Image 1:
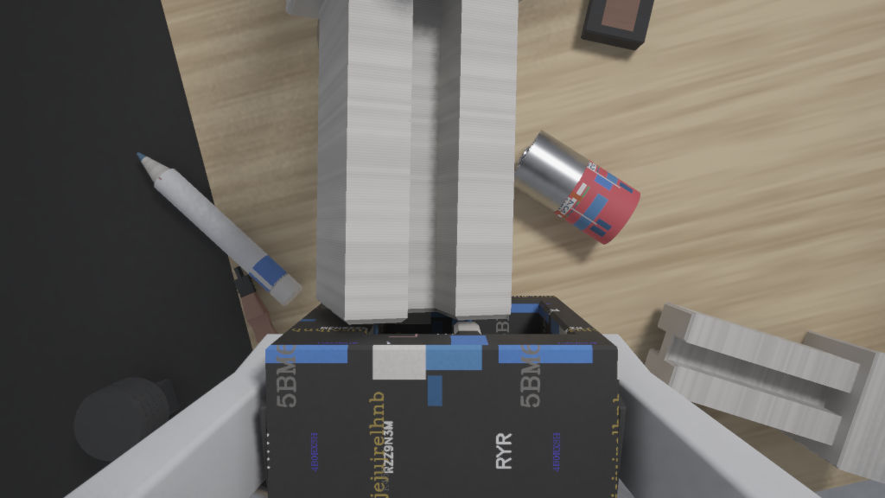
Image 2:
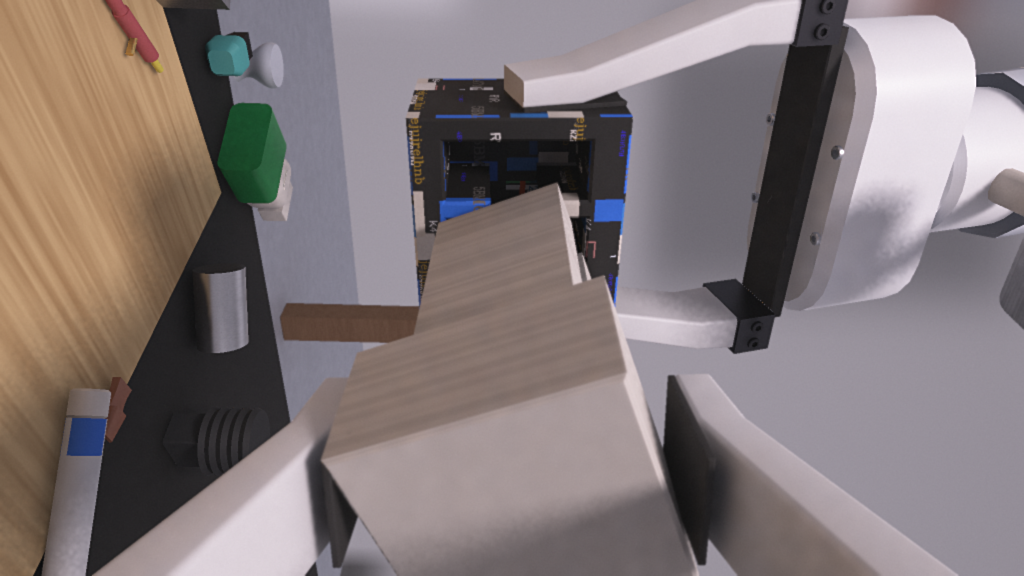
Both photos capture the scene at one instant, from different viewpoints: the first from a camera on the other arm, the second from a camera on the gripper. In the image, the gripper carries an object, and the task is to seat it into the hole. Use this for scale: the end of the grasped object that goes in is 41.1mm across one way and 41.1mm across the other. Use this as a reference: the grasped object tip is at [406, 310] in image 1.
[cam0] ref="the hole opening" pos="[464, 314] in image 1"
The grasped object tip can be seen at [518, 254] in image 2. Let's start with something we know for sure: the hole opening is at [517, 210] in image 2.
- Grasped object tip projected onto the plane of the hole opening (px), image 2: [518, 252]
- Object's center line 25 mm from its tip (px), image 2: [519, 291]
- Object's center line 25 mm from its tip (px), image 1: [407, 215]
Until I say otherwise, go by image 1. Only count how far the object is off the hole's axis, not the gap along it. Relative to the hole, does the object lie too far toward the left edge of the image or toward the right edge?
It lies too far toward the left edge.
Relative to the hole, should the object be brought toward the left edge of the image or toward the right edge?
It should be brought toward the right edge.
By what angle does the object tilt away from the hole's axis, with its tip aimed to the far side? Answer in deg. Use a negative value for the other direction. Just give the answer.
-2.1
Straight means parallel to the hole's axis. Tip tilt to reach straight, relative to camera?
2.1° away from the camera.
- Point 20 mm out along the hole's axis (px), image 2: [519, 237]
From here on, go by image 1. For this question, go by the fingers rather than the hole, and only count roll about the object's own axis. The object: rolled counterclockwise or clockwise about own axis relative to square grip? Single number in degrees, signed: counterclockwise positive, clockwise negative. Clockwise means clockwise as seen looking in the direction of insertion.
19.3
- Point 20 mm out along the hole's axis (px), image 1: [465, 239]
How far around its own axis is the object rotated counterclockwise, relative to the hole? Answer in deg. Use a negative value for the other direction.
20.4
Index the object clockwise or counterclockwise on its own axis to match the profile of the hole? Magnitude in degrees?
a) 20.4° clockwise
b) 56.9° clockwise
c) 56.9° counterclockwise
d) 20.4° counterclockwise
a
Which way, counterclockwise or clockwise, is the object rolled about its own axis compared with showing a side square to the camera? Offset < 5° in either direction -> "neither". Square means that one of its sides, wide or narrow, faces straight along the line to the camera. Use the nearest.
Counterclockwise
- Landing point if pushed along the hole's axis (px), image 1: [406, 315]
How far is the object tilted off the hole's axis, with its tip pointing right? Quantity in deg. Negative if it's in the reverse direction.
-1.1
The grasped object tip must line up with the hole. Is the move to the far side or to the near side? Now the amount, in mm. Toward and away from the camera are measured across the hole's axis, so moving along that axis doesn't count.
Far side, 0.4 mm
